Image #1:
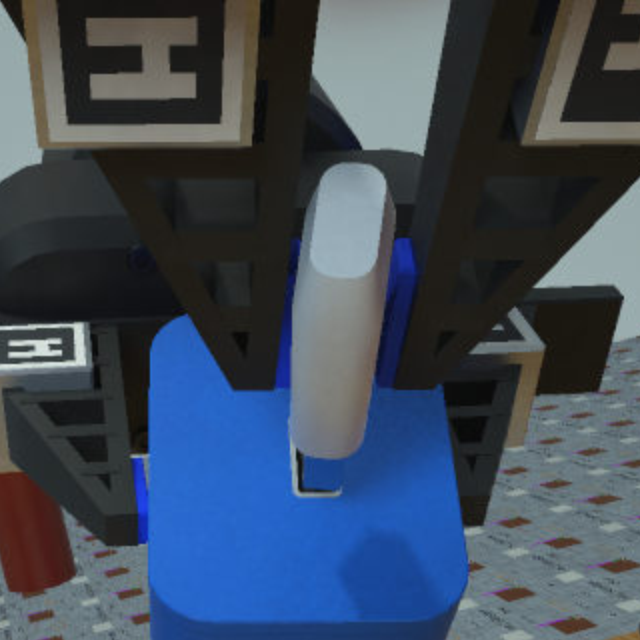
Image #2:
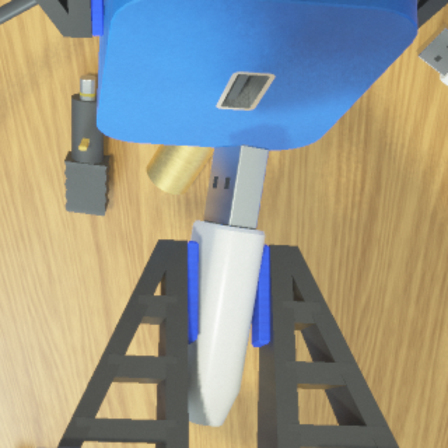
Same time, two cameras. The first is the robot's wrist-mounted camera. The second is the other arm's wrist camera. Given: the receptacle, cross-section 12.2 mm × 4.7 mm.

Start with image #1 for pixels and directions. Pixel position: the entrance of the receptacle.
(314, 455)
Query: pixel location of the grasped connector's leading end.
(327, 443)
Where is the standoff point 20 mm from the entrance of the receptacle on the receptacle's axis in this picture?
(333, 334)
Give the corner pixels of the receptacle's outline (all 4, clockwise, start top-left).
(293, 418), (329, 418), (336, 492), (298, 493)
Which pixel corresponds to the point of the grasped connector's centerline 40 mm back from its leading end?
(346, 237)
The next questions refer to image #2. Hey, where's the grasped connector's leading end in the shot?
(240, 147)
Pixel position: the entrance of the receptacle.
(244, 91)
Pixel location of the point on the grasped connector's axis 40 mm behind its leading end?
(200, 401)
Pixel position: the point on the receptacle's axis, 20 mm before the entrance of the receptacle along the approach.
(243, 223)
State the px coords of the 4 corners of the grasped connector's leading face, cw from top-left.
(213, 146), (241, 143), (270, 148), (240, 150)
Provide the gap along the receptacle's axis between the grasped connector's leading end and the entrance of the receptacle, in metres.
0.0070 m
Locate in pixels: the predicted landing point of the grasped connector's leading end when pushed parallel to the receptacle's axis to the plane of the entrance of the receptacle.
(241, 103)
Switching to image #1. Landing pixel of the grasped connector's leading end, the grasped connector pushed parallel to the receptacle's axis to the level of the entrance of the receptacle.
(321, 482)
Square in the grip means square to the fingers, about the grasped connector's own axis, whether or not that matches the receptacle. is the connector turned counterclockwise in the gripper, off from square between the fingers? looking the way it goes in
no
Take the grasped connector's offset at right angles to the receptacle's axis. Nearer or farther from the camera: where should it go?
farther
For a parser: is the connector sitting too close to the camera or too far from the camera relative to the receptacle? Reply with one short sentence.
It is too close to the camera.
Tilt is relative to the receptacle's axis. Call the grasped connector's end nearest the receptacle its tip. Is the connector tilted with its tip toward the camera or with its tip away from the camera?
It's tilted 17° with its tip away from the camera.
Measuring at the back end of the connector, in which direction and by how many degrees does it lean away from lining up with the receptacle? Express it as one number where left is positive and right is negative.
+2°
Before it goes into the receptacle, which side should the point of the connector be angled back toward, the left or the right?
It should be angled back toward the left.
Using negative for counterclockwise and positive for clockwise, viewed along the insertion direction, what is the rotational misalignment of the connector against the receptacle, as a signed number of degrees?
+10°
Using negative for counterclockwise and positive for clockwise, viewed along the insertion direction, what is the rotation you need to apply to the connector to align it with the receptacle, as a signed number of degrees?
-10°
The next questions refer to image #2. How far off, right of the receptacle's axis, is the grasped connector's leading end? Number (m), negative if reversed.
-0.0004
